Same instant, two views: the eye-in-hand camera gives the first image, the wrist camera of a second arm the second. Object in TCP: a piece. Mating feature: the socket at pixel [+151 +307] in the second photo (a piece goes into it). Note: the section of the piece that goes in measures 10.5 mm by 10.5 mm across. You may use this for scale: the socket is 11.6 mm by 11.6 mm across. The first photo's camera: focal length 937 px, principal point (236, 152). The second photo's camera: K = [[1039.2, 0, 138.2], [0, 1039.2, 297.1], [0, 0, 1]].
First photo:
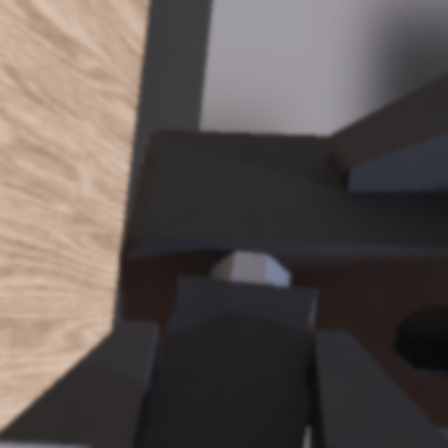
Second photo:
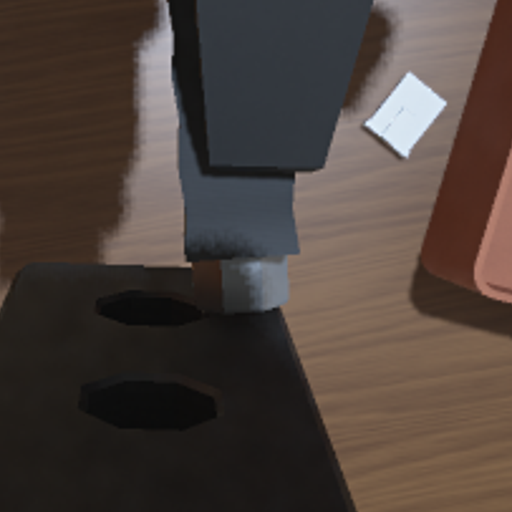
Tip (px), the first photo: (250, 280)
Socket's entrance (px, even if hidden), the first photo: (250, 334)
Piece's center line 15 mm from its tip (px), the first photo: (238, 362)
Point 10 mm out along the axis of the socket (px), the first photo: (249, 383)
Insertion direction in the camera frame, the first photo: [0.03, -0.47, 0.88]
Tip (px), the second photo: (241, 302)
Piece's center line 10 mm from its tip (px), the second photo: (235, 215)
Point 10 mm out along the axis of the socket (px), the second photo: (155, 221)
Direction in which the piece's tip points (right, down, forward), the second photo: [0.08, 0.97, 0.22]
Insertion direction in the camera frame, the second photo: [-0.03, 0.95, 0.30]
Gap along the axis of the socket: 1 mm
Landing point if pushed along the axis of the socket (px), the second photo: (240, 309)
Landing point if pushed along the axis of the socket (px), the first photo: (250, 276)

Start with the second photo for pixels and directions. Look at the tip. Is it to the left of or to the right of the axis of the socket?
Right

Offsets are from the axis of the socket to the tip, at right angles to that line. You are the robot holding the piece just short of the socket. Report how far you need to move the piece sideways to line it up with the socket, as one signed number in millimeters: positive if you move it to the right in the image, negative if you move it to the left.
-10 mm

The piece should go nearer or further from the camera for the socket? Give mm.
Nearer, 1 mm.

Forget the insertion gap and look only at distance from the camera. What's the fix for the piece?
Move it toward the camera.

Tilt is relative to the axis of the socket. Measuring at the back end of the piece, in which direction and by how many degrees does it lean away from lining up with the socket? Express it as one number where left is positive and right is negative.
+7°

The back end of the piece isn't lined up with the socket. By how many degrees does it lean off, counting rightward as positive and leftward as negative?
-7°

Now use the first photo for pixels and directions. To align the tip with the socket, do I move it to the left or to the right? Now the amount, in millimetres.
0 mm

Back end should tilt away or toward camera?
toward

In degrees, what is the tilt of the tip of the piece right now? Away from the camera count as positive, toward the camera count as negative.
-7°
